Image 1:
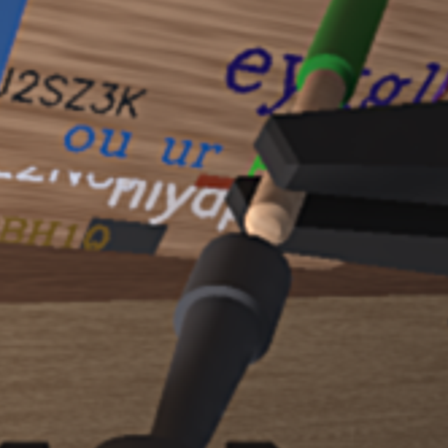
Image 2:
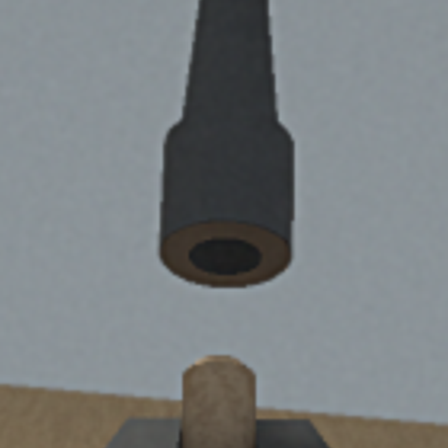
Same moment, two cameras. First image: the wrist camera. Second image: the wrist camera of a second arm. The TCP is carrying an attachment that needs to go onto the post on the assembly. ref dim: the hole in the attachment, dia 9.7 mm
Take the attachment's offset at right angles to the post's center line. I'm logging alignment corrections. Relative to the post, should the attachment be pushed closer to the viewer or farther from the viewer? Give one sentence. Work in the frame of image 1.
It should be pushed farther from the viewer.
